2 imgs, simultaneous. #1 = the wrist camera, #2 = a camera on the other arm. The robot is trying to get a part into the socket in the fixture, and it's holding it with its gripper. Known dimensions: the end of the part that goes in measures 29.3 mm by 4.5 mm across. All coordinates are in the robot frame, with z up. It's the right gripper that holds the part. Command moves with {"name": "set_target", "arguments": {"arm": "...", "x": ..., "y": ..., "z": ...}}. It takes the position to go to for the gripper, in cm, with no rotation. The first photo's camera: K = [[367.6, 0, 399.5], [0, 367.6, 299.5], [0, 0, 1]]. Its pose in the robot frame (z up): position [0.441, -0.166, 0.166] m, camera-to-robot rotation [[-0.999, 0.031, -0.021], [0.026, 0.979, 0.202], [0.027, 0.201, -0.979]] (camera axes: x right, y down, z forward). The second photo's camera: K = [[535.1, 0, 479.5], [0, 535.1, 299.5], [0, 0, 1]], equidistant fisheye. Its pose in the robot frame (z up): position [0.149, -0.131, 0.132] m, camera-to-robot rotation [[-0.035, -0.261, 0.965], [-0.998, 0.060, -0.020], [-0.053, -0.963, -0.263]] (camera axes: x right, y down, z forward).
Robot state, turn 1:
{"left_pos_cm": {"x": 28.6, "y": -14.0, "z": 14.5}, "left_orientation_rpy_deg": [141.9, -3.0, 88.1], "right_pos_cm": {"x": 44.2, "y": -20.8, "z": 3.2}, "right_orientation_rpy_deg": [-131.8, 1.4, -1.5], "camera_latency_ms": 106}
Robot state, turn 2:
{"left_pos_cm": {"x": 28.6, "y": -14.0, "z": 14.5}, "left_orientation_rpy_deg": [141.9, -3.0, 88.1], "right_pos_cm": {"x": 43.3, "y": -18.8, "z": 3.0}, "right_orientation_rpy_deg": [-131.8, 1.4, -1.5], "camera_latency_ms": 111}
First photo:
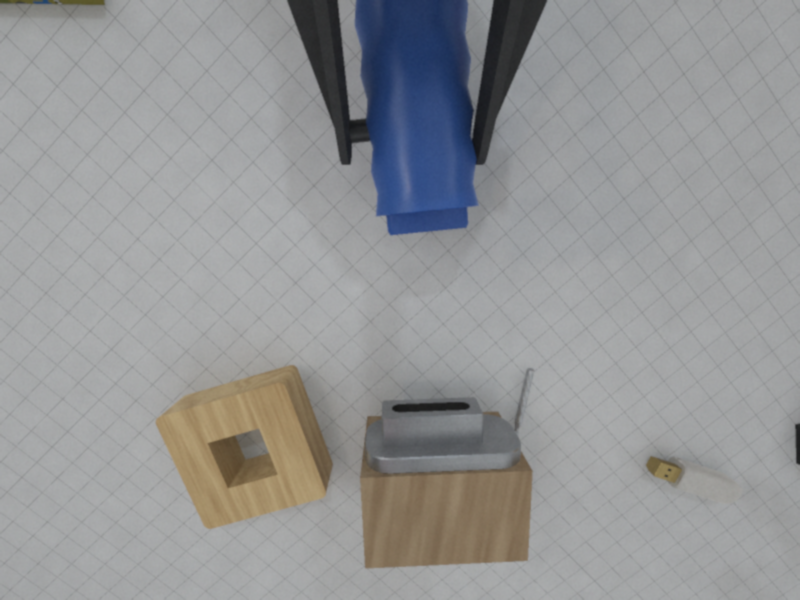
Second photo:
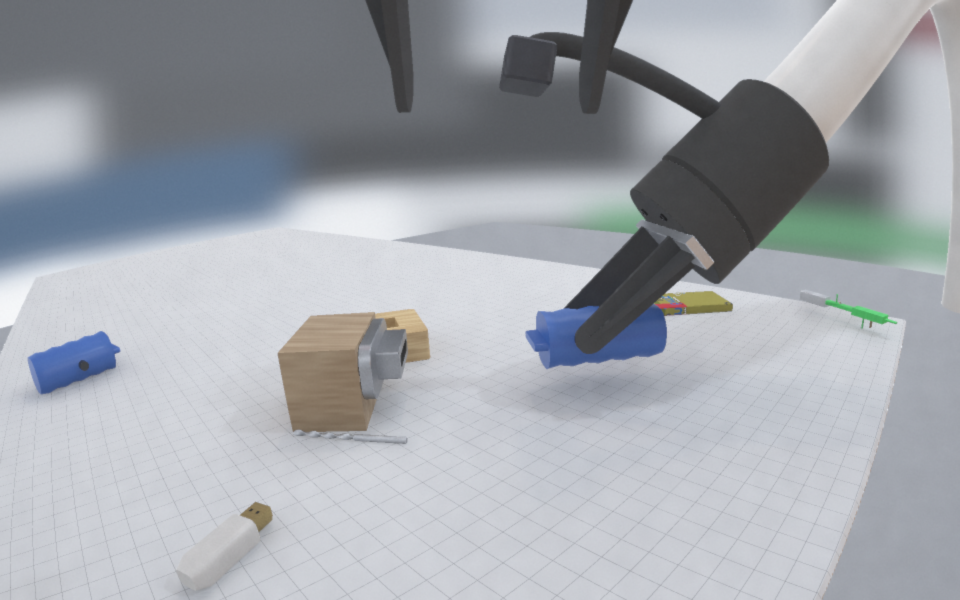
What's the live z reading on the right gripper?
3.0
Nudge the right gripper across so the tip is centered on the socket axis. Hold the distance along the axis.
{"name": "set_target", "arguments": {"arm": "right", "x": 43.2, "y": -18.8, "z": 2.8}}
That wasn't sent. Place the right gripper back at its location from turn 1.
{"name": "set_target", "arguments": {"arm": "right", "x": 44.2, "y": -20.8, "z": 3.2}}
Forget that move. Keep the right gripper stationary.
{"name": "set_target", "arguments": {"arm": "right", "x": 43.3, "y": -18.8, "z": 3.0}}
